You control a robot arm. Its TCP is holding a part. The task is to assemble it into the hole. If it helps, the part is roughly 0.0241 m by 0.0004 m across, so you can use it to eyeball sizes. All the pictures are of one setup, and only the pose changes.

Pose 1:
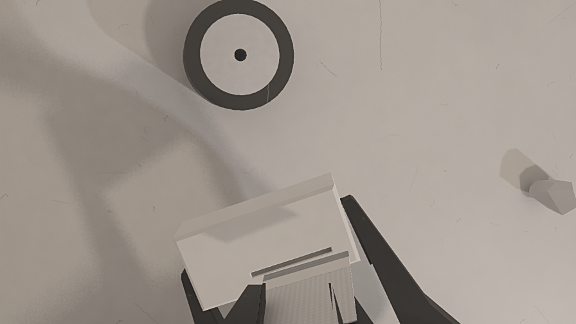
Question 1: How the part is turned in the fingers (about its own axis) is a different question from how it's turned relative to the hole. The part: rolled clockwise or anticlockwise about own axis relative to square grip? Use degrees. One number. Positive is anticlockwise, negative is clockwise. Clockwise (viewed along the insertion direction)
19

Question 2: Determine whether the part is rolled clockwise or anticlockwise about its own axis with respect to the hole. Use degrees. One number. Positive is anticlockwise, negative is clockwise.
0

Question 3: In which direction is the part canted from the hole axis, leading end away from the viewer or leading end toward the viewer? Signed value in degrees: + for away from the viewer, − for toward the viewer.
0

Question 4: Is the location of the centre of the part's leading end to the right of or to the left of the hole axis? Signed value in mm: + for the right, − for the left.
4

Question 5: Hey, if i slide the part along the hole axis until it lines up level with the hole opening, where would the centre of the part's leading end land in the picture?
(305, 248)

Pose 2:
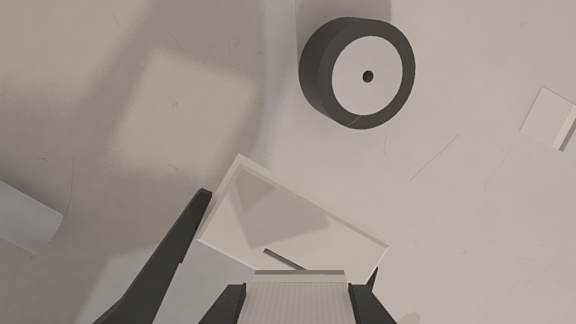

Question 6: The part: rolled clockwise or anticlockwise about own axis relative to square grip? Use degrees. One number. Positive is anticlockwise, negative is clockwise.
0

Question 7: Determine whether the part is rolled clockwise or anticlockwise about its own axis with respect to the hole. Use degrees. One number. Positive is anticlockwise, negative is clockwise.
32

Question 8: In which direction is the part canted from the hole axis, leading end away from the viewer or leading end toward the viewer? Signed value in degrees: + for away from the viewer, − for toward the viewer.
9

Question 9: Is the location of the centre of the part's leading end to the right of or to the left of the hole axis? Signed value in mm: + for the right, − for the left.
-1

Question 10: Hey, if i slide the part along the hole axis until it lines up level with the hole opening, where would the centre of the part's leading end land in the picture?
(296, 262)

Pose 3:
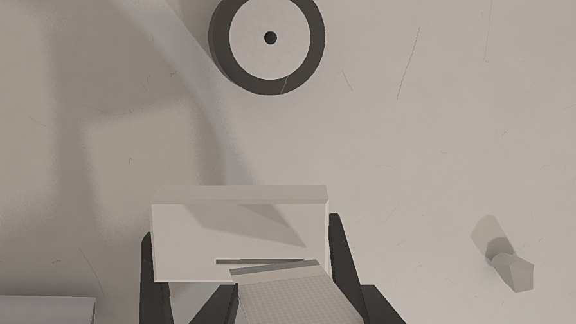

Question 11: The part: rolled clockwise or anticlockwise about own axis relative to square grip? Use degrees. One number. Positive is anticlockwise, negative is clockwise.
0

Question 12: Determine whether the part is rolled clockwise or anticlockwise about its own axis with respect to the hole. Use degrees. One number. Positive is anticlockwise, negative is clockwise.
0

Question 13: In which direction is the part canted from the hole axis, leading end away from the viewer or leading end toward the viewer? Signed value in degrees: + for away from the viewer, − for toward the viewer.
3

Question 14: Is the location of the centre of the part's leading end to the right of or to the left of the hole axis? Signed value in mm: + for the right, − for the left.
4

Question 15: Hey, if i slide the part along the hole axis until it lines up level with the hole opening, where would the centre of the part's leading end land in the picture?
(274, 255)

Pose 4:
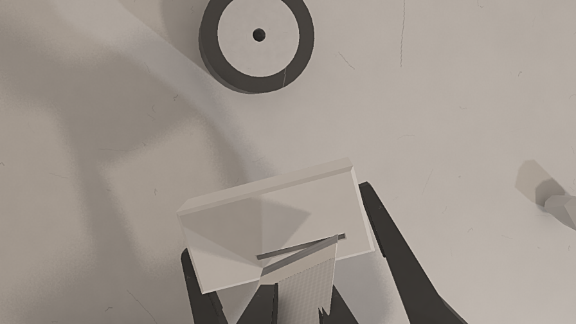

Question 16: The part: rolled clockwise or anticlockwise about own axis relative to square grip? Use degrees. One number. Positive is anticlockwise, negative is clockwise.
33

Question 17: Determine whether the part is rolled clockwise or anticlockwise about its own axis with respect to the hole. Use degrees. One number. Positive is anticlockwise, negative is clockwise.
17

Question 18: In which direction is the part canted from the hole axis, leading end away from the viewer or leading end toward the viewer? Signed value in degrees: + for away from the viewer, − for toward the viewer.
-16

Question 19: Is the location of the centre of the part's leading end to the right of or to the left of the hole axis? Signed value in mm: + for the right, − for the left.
0

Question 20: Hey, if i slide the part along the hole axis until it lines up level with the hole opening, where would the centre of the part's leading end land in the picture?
(299, 248)
